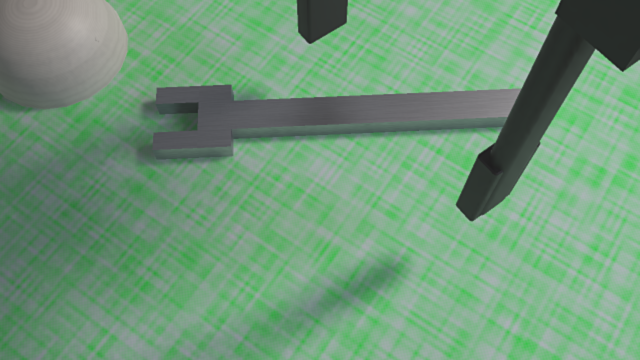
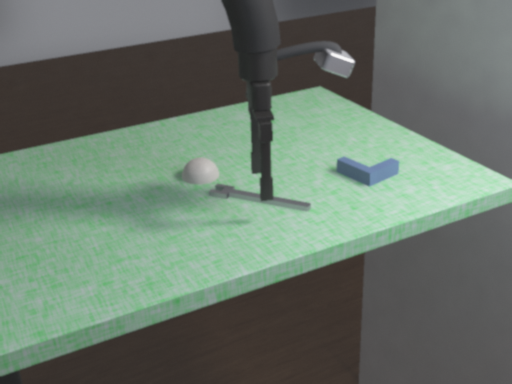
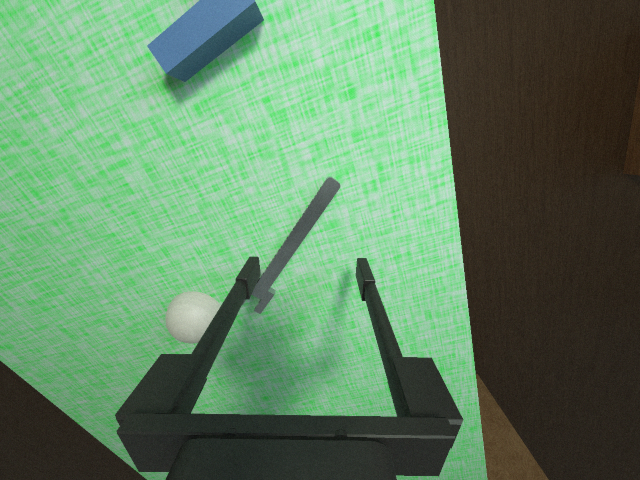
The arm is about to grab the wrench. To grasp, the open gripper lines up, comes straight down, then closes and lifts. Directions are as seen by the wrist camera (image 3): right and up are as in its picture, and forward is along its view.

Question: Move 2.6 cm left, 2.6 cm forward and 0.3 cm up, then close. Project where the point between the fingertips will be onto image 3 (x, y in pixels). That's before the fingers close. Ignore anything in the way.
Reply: (281, 260)

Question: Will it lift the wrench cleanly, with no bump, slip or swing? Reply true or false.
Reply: false

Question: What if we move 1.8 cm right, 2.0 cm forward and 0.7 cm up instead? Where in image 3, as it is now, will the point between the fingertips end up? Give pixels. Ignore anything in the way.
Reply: (328, 256)
